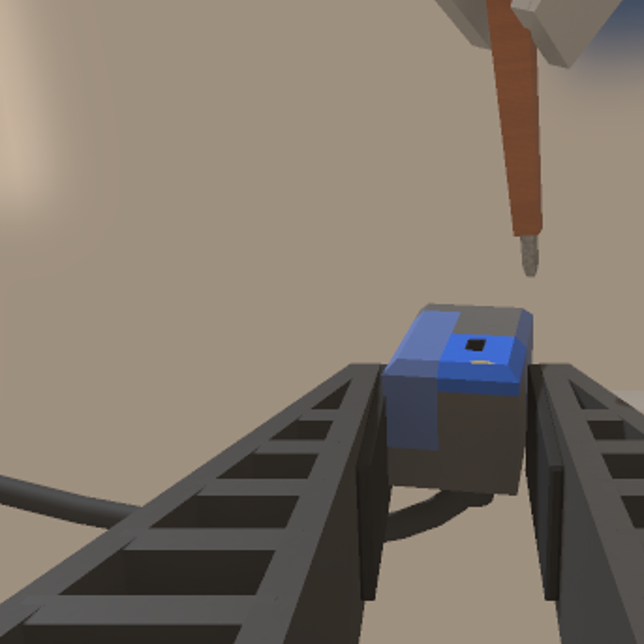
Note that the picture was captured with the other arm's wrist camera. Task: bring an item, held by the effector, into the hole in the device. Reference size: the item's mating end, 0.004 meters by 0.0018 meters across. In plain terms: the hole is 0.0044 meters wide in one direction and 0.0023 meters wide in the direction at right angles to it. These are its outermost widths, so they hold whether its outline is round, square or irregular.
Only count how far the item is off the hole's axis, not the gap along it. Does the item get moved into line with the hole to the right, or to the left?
left

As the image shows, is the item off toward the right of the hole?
Yes

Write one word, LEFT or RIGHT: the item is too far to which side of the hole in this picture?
RIGHT

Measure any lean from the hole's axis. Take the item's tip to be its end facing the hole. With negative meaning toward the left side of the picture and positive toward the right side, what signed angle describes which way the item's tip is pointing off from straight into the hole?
+5°

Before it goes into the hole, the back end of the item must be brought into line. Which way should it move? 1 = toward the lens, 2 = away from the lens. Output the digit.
1

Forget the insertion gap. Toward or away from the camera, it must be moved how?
Away from the camera

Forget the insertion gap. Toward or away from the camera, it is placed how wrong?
Too much toward the camera

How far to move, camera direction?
3.7 mm away from the camera.
